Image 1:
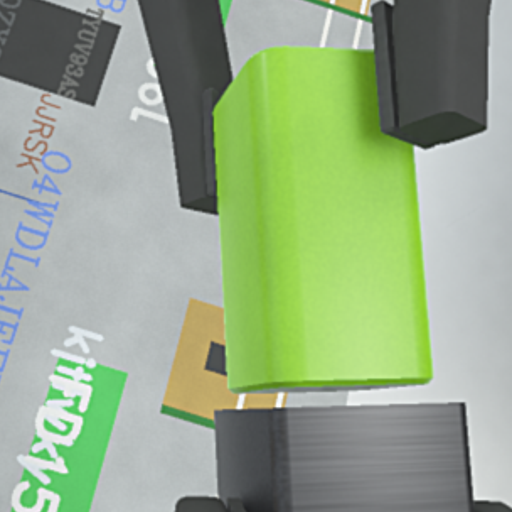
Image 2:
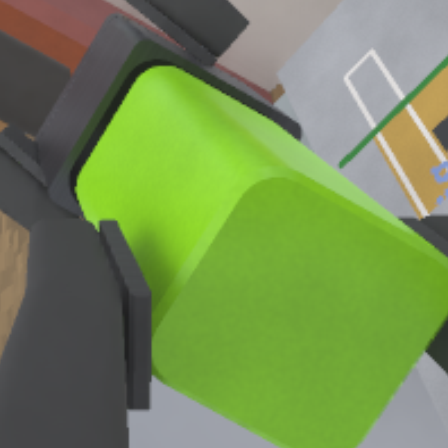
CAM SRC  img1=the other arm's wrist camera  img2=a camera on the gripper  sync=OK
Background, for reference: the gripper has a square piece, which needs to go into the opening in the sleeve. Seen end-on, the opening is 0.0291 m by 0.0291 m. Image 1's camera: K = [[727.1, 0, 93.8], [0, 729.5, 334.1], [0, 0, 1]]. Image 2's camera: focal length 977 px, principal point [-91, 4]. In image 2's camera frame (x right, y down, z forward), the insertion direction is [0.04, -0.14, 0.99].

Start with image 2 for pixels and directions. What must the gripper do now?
It's lined up and straight, so guide it straight in.
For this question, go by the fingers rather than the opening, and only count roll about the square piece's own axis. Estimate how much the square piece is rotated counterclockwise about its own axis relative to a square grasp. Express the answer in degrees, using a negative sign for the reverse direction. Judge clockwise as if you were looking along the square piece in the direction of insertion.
-30
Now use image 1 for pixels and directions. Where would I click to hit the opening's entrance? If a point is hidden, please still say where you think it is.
[327, 406]
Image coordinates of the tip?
[323, 389]
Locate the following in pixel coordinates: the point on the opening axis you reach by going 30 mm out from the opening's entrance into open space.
[316, 236]
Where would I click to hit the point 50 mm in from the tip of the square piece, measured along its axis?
[305, 113]
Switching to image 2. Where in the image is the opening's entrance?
[174, 162]
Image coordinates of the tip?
[180, 166]
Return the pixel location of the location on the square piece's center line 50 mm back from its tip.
[284, 299]
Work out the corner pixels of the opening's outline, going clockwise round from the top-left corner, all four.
[144, 46], [295, 131], [203, 275], [56, 193]
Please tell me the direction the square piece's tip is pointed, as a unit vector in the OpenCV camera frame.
[0.03, -0.14, 0.99]
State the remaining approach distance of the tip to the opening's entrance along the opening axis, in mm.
2.9 mm
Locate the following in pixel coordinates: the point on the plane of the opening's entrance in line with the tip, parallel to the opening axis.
[176, 161]
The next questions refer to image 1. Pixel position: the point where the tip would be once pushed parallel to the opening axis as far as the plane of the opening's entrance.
[325, 406]
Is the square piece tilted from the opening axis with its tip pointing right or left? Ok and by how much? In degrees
0 degrees
